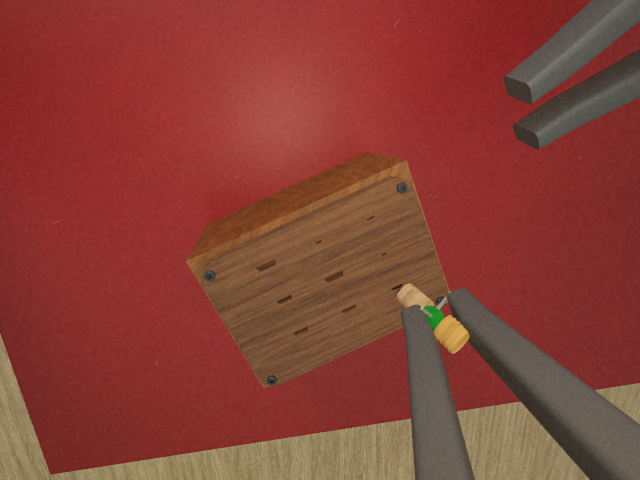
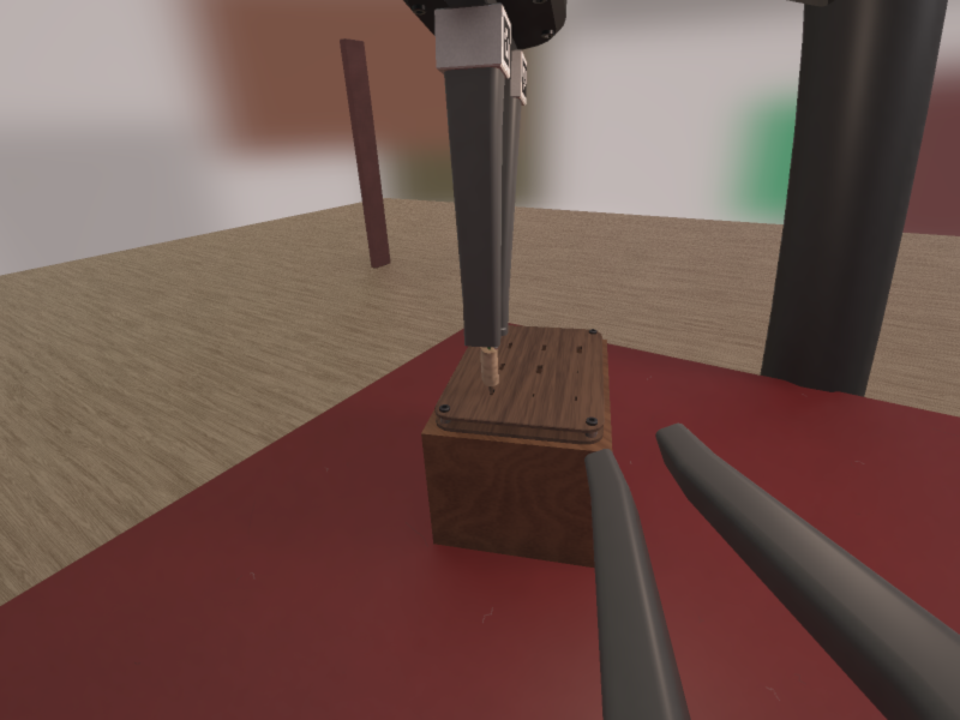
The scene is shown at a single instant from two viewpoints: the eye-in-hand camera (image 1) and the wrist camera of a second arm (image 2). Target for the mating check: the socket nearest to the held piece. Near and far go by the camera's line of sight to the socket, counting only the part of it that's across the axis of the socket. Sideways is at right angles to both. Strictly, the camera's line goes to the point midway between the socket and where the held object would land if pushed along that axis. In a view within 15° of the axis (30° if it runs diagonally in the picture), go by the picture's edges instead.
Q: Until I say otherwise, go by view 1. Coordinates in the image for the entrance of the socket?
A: (397,287)
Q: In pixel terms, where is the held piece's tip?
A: (400,288)
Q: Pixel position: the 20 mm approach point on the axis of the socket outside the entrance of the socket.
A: (412,305)
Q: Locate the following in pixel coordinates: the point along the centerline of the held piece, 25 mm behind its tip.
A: (424,310)
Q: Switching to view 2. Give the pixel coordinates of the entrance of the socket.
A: (492,392)
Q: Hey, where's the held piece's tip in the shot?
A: (490,391)
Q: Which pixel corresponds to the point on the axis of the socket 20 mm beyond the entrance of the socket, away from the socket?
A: (491,355)
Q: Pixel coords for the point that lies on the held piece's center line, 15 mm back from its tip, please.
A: (489,364)
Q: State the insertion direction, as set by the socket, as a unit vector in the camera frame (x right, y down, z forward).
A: [0.04, 0.89, 0.45]
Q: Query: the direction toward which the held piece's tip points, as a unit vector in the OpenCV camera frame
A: [0.05, 0.86, 0.51]
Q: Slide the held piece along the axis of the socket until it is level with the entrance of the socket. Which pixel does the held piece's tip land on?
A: (490,393)
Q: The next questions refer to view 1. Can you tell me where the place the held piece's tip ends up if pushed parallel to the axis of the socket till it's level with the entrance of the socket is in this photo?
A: (399,287)
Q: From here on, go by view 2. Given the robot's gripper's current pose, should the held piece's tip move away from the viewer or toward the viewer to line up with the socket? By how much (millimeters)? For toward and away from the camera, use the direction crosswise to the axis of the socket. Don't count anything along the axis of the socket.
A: 1.1 mm away
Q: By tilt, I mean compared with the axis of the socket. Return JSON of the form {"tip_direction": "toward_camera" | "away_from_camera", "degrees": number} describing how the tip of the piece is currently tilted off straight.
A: {"tip_direction": "away_from_camera", "degrees": 4}
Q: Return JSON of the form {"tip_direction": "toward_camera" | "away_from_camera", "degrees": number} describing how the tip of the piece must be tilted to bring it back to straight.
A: {"tip_direction": "toward_camera", "degrees": 4}
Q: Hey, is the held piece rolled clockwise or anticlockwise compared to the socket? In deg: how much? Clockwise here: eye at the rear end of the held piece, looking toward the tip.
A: 27° anticlockwise
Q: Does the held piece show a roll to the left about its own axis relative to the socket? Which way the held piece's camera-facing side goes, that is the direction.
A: No
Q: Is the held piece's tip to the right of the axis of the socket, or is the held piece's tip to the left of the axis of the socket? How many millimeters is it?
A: 0.8 mm left
